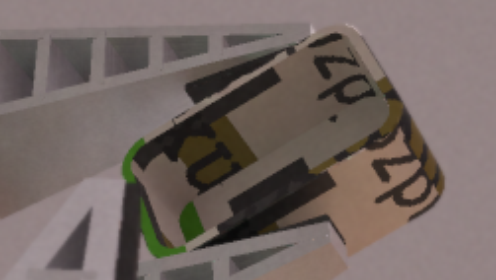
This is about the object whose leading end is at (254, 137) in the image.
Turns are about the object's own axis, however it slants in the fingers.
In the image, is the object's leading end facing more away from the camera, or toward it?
toward

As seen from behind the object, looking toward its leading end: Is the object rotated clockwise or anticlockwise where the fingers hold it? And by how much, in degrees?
clockwise, 16°

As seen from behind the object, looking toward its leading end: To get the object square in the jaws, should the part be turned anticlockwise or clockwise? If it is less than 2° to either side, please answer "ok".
anticlockwise
